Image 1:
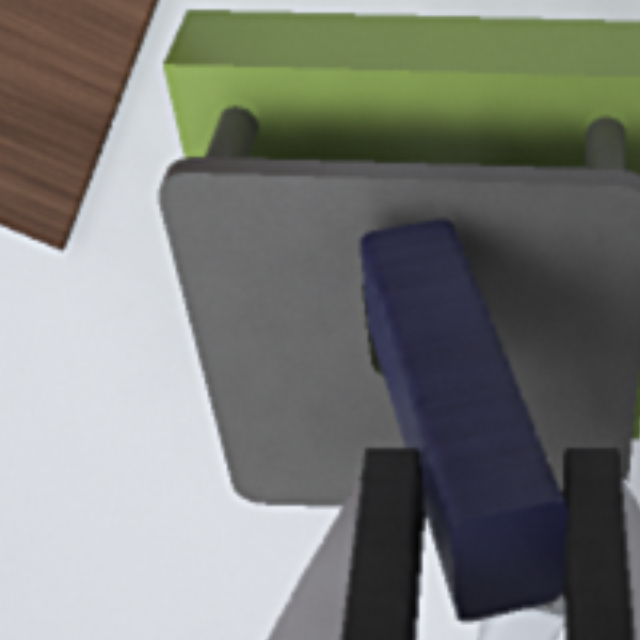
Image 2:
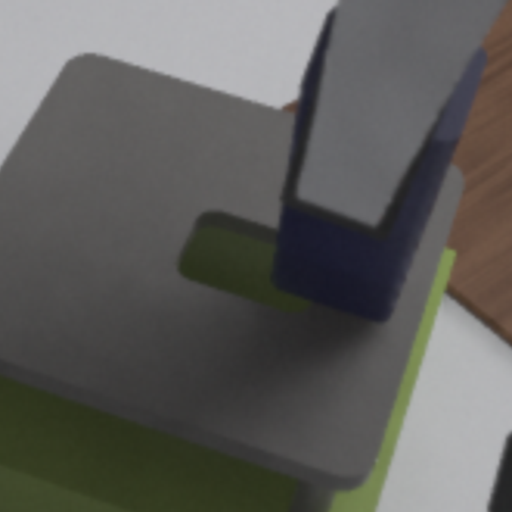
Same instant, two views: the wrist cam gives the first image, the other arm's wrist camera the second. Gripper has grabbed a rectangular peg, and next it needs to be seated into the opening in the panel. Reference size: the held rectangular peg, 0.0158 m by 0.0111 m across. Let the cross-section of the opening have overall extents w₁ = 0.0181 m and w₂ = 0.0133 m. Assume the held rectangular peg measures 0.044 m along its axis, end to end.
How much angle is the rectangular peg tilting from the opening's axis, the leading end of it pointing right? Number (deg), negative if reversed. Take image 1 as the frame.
-18
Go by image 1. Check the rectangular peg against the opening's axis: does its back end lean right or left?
Right
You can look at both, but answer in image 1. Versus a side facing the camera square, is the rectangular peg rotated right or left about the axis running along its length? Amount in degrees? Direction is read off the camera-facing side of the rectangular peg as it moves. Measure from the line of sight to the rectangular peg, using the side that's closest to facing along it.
11 degrees right
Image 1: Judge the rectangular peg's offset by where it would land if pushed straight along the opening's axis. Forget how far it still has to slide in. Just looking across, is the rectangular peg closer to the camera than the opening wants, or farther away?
closer
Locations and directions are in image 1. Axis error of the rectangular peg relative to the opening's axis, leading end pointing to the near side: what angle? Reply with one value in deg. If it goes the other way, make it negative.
-4
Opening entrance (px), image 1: [419, 328]
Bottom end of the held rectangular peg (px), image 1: [410, 279]
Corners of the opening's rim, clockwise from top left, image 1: [360, 271], [470, 274], [474, 381], [373, 377]
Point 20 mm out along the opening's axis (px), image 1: [401, 446]
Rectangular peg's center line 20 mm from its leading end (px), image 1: [451, 395]
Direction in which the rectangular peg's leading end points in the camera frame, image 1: [-0.27, -0.70, 0.66]
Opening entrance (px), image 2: [252, 260]
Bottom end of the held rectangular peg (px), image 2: [340, 267]
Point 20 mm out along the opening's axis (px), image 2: [278, 142]
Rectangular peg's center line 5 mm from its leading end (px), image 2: [345, 250]
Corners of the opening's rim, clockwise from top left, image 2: [203, 205], [333, 246], [305, 318], [169, 273]
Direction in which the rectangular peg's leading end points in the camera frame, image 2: [0.04, 0.31, 0.95]
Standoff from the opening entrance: 3.5 mm
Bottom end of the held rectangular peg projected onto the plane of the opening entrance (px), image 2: [335, 286]
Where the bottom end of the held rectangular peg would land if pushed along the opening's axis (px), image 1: [414, 260]
